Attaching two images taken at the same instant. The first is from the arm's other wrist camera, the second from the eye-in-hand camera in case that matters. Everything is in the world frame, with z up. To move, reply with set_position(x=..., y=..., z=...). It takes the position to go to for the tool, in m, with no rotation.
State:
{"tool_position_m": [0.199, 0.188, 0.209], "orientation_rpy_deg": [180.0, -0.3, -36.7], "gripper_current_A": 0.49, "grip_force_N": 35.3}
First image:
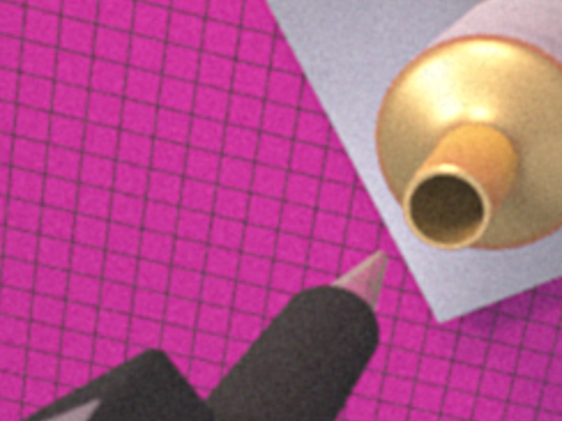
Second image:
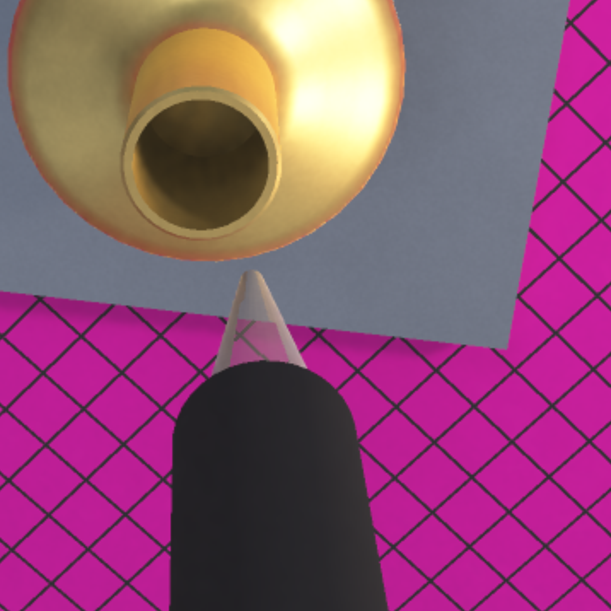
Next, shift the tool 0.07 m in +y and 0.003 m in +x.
set_position(x=0.202, y=0.258, z=0.209)
